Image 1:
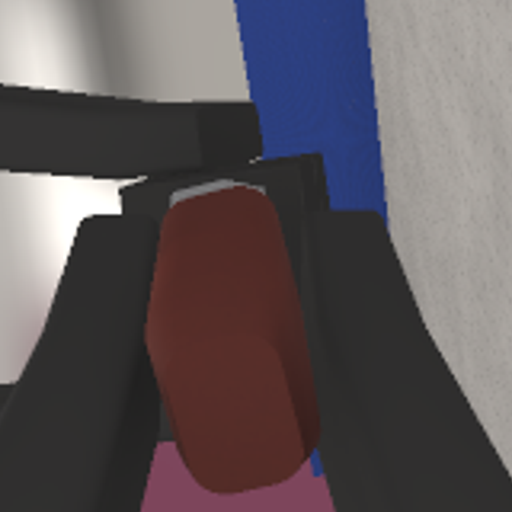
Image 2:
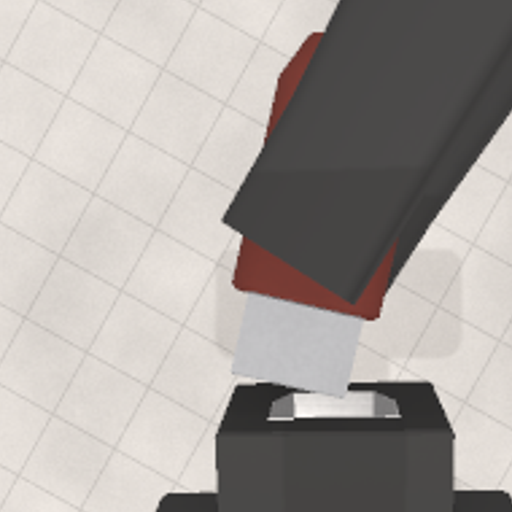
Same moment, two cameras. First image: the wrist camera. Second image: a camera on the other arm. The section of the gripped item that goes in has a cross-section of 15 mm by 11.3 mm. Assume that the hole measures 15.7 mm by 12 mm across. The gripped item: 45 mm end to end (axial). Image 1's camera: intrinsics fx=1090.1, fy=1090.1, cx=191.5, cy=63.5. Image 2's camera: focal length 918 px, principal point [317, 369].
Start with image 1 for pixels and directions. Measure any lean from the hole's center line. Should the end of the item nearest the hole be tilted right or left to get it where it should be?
right

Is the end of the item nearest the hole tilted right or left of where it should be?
left

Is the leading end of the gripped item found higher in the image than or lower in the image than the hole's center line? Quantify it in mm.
Higher, 6.7 mm

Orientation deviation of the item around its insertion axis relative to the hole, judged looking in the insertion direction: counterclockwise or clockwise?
counterclockwise

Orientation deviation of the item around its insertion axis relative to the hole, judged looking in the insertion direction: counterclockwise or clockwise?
counterclockwise

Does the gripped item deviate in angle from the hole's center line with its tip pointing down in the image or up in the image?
Up

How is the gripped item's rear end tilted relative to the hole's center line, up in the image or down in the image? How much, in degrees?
Down, 11.9 degrees
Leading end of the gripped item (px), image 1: [230, 235]
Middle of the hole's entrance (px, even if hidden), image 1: [222, 284]
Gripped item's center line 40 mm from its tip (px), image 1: [233, 390]
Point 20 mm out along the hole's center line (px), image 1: [182, 318]
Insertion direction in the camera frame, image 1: [0.25, 0.01, 0.97]
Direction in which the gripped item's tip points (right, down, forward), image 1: [0.03, -0.20, 0.98]
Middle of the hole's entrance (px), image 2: [334, 404]
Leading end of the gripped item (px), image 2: [285, 383]
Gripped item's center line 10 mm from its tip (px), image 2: [302, 310]
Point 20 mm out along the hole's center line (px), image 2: [332, 251]
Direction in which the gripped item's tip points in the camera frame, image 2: [-0.23, 0.97, 0.04]
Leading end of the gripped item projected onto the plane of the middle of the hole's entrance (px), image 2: [286, 399]
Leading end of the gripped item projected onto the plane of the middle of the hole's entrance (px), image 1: [234, 233]

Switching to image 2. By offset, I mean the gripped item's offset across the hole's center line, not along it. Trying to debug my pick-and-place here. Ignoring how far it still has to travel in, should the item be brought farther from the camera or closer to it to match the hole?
Closer

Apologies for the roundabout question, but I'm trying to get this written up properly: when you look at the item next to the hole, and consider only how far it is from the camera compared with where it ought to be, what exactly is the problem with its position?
It's too far from the camera
